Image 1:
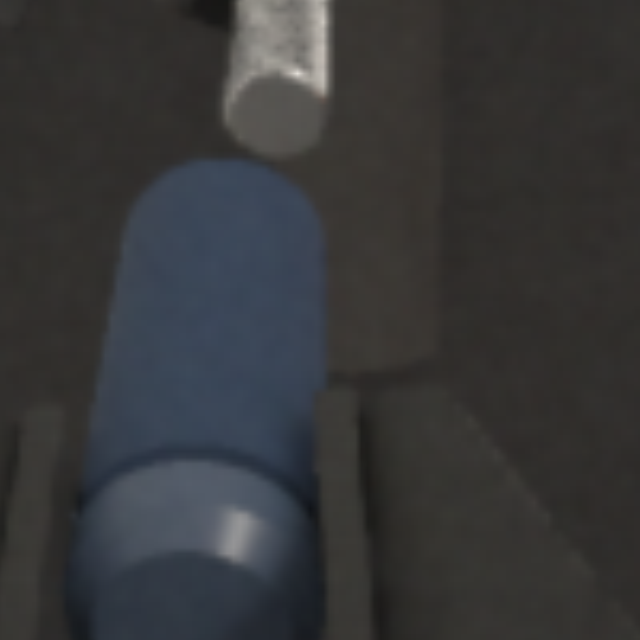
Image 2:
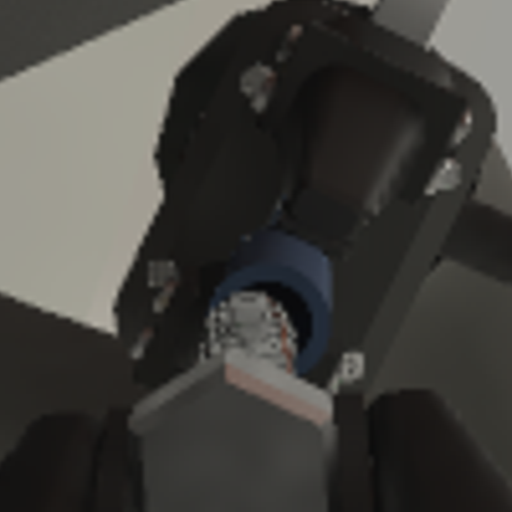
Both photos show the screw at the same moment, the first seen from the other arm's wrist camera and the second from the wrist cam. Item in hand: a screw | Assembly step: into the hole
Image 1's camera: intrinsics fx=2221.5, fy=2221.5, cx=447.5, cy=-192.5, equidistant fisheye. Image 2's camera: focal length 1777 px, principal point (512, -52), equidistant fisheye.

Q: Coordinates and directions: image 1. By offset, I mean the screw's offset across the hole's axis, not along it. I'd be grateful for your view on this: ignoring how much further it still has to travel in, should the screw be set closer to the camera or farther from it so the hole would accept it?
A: closer
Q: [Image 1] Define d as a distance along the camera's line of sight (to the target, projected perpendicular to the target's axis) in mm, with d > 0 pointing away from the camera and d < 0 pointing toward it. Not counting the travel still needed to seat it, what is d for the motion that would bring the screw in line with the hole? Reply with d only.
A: -1.8
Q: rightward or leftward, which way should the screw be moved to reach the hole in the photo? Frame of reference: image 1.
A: leftward
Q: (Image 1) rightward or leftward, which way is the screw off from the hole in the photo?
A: rightward
